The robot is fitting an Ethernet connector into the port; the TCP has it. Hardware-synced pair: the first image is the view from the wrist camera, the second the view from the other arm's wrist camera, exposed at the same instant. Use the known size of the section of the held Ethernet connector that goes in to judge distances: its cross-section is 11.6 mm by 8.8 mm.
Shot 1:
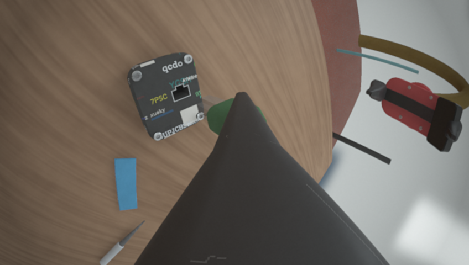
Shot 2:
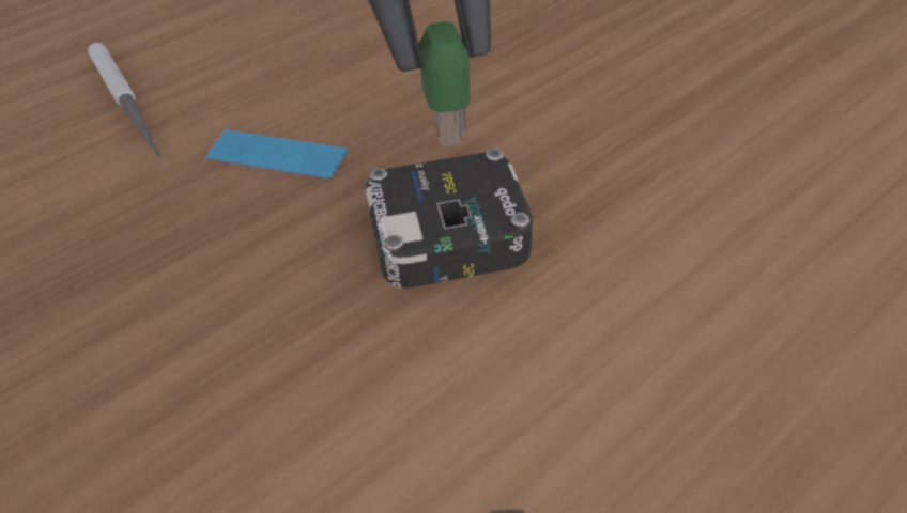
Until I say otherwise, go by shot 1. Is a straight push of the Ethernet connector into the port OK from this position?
Yes. It's lined up and straight, so guide it straight in.

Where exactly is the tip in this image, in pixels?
[207, 105]

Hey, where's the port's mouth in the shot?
[181, 93]

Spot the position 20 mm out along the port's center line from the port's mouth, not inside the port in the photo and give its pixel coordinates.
[193, 99]

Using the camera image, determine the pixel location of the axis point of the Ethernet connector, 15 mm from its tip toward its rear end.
[223, 114]

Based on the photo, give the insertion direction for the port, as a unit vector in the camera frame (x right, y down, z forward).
[-0.63, -0.37, 0.69]

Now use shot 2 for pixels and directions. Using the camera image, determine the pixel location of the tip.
[447, 134]

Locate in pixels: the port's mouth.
[452, 214]

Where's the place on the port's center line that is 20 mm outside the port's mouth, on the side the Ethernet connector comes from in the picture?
[449, 170]

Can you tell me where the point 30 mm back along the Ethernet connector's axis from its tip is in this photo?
[443, 51]

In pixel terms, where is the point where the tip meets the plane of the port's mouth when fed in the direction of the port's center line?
[452, 214]

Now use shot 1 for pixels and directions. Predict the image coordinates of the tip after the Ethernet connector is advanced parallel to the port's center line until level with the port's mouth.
[181, 93]

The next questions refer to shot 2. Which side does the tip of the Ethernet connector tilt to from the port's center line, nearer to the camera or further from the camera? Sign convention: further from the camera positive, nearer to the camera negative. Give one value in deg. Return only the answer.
0
